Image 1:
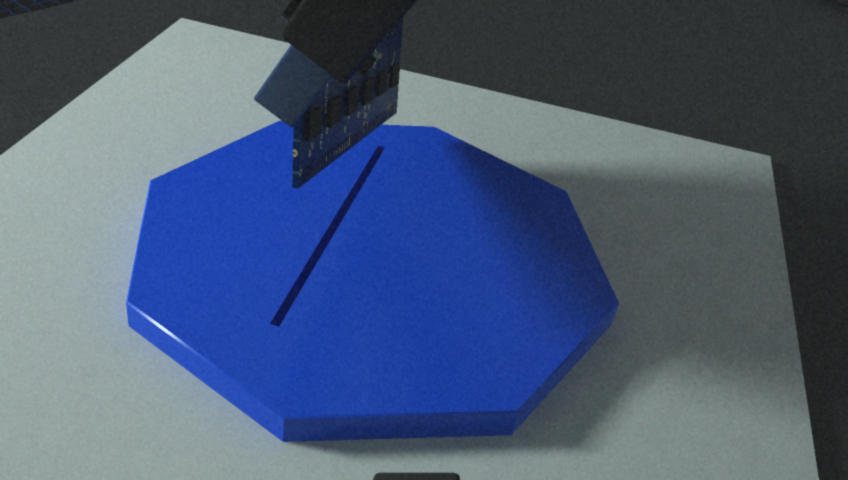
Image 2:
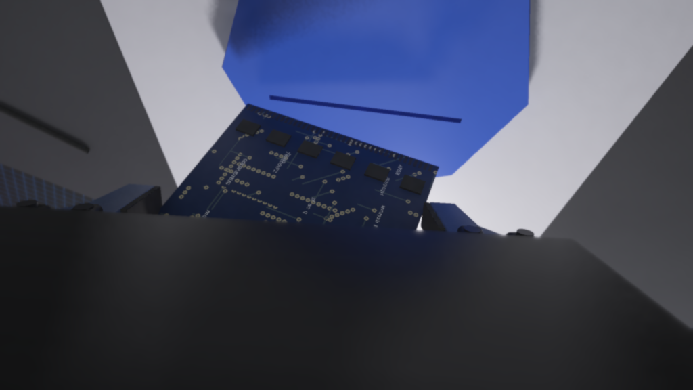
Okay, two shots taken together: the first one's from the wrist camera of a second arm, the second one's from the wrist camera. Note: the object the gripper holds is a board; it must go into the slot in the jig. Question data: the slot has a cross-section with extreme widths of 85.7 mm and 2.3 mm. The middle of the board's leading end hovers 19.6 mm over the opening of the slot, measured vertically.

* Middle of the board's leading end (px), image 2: x=338, y=134
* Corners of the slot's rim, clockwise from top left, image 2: x=272, y=95, x=458, y=118, x=457, y=122, x=272, y=99

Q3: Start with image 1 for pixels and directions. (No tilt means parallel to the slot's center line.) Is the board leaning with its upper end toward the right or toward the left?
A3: Its upper end is leaning toward the left.

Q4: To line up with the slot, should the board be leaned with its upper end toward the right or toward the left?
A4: Its upper end should be leaned toward the right.
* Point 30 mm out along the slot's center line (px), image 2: x=357, y=154
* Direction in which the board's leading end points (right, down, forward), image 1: [-0.08, 0.93, 0.35]
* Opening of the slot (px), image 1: x=336, y=222

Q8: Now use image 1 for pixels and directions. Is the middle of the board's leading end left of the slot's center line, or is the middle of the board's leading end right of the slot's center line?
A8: Right

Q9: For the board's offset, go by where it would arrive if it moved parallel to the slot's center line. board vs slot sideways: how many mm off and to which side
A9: 2.8 mm, right
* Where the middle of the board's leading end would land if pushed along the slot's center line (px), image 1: x=348, y=205

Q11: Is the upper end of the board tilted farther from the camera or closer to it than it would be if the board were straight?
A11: farther

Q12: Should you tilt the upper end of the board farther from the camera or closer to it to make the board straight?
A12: closer

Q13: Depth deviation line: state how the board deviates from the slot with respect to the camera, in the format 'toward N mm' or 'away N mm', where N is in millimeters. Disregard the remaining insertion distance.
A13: away 8.6 mm

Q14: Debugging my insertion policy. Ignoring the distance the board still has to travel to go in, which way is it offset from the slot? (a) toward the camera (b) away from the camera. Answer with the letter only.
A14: b
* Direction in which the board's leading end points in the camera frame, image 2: [0.39, -0.76, 0.52]
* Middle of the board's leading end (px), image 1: x=353, y=144
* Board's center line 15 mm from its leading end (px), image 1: x=356, y=87
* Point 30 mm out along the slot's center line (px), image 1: x=344, y=125
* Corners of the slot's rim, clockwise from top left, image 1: x=376, y=147, x=384, y=149, x=281, y=322, x=271, y=320
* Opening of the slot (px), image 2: x=364, y=109
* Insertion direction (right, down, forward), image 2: [0.12, -0.75, 0.65]
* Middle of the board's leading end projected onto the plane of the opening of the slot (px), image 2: x=344, y=105
